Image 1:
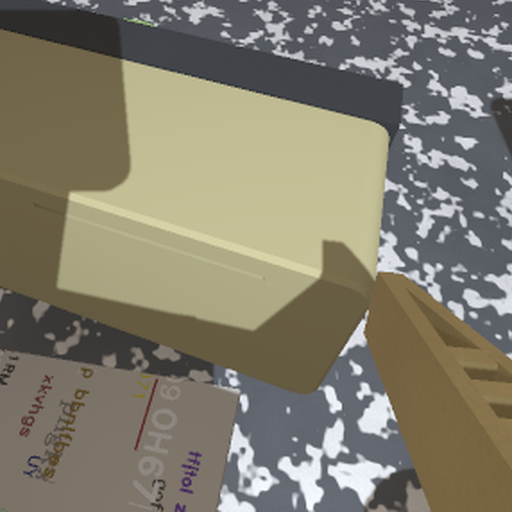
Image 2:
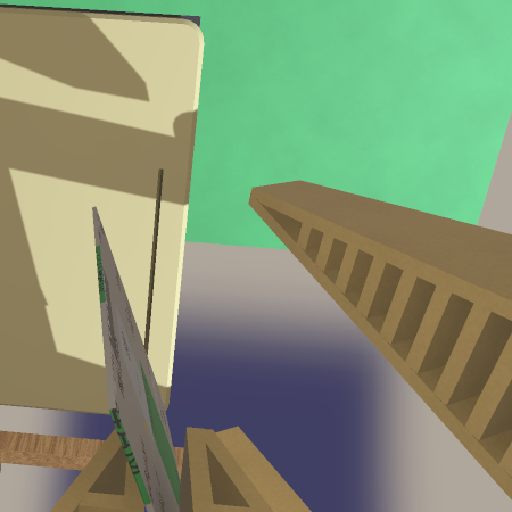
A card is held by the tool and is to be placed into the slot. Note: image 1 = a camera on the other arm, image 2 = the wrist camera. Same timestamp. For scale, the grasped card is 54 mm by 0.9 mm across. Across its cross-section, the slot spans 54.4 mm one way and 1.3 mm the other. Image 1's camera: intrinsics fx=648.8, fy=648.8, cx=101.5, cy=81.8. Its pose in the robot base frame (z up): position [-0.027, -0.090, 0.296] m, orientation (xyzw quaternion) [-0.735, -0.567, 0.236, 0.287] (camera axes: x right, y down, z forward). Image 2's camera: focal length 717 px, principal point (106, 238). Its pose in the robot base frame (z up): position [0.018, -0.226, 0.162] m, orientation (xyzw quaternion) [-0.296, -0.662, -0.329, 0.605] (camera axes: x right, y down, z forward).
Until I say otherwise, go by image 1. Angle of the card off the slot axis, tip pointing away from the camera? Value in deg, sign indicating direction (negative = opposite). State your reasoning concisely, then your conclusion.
If it were straight, the card would be seen about 72° from end-on
It's seen about 65° from end-on
Its back end leans 72 - 65 = 7° toward the camera, so its tip points away from the camera
Answer: +7
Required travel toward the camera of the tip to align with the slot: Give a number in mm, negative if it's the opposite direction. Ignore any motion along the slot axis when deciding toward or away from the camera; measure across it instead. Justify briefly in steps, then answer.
Image 1: tip at (110, 367), slot at (143, 240)
Image 2: tip at (129, 308), slot at (153, 265)
Let g be the gap along the axis, d the offset away from image 1's camera, and s the offset to the right in image 1
s ≈ 2.6 mm
In image 1 it looks 26.1 mm out along the axis: 0.88 g + 0.48 d = 26.1
In image 2 it looks -5.4 mm across the axis (right is positive): -0.98 d - 0.19 s = -5.4
Solving: g = 26.9 mm, d = 5.0 mm
Answer: +5.0
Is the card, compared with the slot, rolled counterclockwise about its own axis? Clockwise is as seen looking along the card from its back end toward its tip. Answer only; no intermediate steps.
yes
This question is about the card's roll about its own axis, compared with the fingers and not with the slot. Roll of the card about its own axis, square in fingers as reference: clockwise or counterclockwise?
counterclockwise
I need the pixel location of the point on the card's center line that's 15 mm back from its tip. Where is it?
(83, 441)
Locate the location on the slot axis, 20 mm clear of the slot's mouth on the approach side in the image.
(113, 321)
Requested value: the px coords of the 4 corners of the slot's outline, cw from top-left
(37, 204), (260, 275), (259, 278), (37, 207)
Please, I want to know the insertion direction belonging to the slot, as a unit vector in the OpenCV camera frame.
[0.35, -0.68, 0.64]
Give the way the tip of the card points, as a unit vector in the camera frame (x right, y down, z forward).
[0.34, -0.60, 0.72]
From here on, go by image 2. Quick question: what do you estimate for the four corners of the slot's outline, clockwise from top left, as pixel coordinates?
(158, 172), (163, 173), (148, 351), (143, 351)
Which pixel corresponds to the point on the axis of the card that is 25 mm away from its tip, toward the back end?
(137, 357)
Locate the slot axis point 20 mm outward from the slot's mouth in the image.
(152, 292)
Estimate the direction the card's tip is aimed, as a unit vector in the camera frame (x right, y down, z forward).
[-0.04, -0.32, 0.95]
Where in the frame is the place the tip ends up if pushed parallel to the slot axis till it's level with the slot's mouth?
(133, 270)
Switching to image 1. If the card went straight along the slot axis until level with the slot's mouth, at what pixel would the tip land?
(150, 254)
